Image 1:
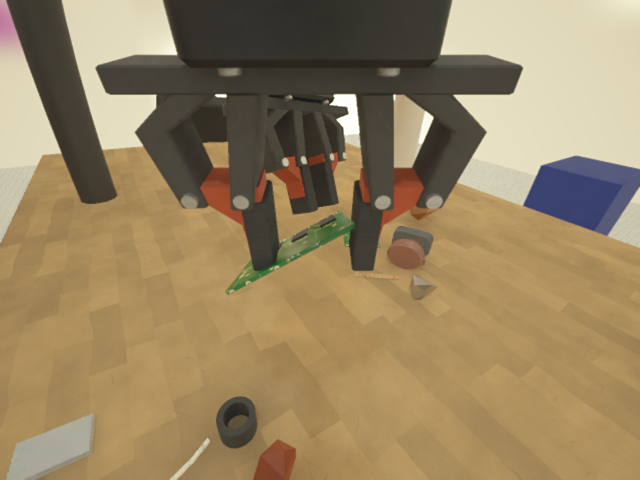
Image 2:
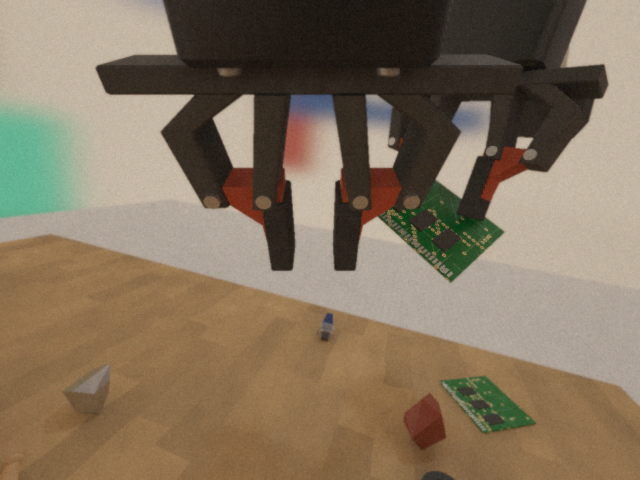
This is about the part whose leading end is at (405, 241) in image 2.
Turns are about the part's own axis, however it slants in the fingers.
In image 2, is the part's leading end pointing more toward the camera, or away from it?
toward
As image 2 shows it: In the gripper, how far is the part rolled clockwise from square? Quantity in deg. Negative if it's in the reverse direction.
28
